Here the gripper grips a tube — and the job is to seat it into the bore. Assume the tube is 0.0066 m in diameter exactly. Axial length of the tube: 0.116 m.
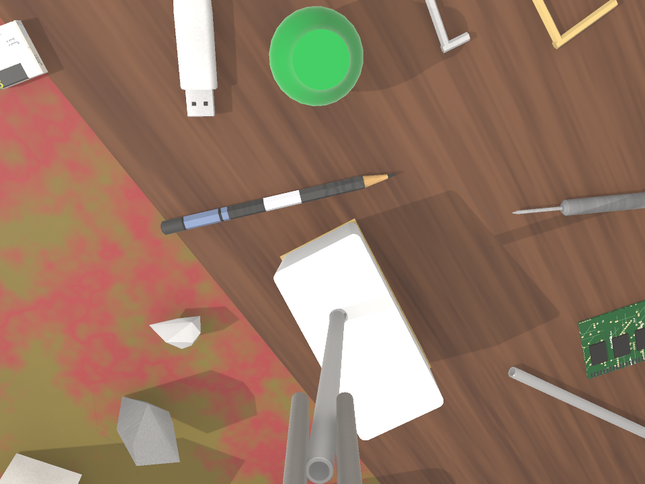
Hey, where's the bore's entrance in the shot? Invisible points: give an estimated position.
[338, 317]

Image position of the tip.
[337, 317]

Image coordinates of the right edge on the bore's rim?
[347, 317]

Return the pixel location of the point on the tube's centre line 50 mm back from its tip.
[332, 360]

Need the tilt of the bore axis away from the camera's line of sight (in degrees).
17.4 degrees

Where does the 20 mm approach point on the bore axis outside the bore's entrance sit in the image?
[338, 332]

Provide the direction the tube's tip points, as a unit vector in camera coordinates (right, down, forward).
[0.06, -0.15, 0.99]

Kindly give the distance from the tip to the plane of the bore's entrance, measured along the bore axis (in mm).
2.2 mm

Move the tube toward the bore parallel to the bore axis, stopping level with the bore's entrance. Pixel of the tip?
[337, 316]

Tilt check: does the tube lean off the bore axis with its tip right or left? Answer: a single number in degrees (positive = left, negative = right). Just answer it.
-2.0

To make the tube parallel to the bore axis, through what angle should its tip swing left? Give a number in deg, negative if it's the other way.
+2.0

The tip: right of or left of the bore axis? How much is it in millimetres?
left, 0.5 mm

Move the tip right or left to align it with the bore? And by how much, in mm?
right, 0.5 mm

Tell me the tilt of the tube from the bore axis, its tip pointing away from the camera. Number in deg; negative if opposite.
+0.3

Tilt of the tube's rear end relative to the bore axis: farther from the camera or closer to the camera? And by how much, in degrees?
closer, 0.3 degrees

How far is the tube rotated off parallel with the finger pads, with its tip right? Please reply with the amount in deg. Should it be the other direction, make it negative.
+3.7

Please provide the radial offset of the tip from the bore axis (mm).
0.7 mm
